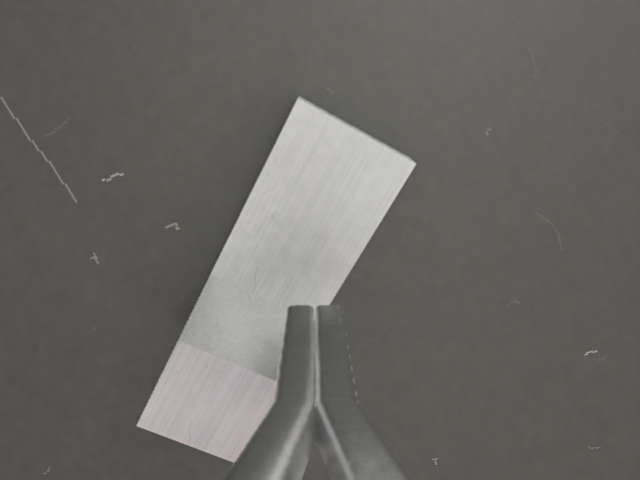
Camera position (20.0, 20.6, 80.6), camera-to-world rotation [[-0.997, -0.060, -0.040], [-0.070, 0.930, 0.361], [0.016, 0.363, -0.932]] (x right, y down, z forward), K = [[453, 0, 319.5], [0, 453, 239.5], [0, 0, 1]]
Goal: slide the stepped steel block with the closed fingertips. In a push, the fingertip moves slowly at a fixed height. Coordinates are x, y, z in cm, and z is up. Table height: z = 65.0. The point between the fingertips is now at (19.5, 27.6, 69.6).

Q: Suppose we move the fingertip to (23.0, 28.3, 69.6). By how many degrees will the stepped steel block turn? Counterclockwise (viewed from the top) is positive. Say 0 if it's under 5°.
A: 10

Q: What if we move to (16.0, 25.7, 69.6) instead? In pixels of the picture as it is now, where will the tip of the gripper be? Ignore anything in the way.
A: (448, 274)

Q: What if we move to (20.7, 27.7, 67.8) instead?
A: (277, 298)
